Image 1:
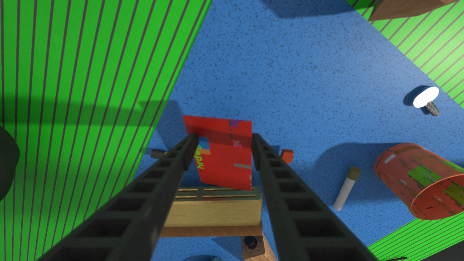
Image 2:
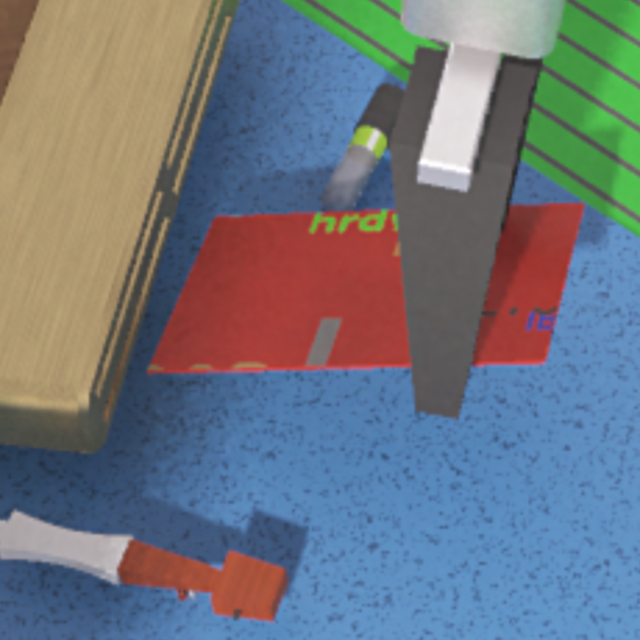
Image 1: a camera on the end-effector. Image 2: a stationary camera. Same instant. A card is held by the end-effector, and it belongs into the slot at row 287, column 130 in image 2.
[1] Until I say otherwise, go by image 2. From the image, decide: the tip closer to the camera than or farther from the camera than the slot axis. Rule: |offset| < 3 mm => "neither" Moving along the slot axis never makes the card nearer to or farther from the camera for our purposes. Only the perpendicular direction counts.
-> farther
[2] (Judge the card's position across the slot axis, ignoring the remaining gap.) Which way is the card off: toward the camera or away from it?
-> Away from the camera, 5.3 mm.
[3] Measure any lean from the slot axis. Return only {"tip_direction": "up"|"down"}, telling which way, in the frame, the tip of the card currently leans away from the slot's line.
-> {"tip_direction": "down"}
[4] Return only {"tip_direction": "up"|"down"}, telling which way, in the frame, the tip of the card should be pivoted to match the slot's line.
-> {"tip_direction": "up"}
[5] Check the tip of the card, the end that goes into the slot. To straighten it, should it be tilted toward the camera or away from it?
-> Toward the camera
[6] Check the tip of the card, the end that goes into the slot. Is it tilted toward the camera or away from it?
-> Away from it
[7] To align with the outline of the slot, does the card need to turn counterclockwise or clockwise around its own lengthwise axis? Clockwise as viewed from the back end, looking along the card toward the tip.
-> counterclockwise
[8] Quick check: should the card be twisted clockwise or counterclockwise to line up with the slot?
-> counterclockwise
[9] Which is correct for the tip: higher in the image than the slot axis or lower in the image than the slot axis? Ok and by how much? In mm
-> 0.2 mm higher
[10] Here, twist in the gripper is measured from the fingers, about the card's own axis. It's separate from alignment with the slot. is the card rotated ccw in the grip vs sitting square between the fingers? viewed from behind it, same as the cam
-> no
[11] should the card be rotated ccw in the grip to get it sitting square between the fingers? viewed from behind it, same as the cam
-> yes
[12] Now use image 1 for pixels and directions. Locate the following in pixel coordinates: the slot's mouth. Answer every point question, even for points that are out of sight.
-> [229, 196]
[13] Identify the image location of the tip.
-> [225, 186]
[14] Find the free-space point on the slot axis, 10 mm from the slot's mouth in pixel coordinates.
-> [228, 189]
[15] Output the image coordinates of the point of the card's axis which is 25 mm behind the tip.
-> [223, 171]
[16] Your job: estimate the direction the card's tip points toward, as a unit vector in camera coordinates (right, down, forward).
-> [0.06, 0.79, 0.61]
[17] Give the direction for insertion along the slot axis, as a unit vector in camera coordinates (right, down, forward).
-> [0.03, 0.88, 0.47]
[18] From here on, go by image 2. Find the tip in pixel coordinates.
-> [182, 292]
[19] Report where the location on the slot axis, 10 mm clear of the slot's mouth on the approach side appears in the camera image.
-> [175, 292]
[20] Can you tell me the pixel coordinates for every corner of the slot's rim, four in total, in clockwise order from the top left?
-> [159, 189], [160, 194], [99, 391], [97, 386]
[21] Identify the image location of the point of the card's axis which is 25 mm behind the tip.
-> [291, 288]
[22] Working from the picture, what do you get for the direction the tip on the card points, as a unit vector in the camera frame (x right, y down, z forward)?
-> [-0.98, 0.03, 0.20]
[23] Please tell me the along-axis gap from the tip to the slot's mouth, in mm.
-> 10.2
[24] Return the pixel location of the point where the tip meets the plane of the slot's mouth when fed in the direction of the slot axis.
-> [136, 287]
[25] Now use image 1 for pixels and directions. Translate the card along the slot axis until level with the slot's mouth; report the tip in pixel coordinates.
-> [226, 193]
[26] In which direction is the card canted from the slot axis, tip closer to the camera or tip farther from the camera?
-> farther
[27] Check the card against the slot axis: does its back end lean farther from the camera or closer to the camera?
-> closer
